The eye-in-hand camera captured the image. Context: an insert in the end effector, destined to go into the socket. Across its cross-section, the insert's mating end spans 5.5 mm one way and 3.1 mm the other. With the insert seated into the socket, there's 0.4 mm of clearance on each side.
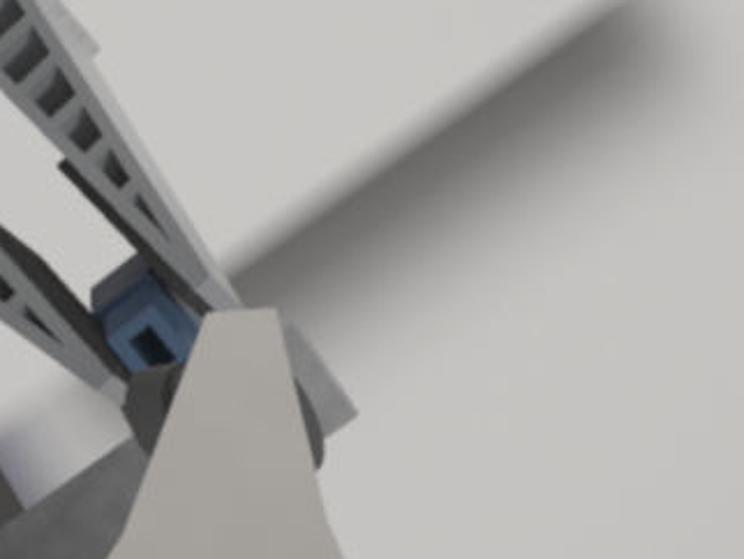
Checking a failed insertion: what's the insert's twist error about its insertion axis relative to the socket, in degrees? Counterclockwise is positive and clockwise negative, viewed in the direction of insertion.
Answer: -11°

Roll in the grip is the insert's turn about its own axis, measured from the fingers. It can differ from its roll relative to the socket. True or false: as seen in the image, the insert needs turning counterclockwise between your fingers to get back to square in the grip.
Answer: False

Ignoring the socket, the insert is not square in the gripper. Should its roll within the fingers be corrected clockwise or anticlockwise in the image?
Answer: Clockwise

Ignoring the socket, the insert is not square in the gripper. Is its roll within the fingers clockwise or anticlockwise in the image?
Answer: Anticlockwise

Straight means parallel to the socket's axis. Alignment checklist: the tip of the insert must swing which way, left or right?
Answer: right

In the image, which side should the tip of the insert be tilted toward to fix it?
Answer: Right

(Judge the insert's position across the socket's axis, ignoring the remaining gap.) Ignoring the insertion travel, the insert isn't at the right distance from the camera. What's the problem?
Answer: It's too far from the camera.

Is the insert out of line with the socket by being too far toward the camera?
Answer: No

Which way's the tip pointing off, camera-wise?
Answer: Away from the camera.

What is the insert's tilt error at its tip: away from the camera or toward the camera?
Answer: The tip is off by 17° away from the camera.

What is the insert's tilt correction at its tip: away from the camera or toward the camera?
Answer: The tip needs 17° toward the camera.

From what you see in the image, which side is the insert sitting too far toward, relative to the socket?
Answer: The left

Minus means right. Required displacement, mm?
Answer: -3 mm
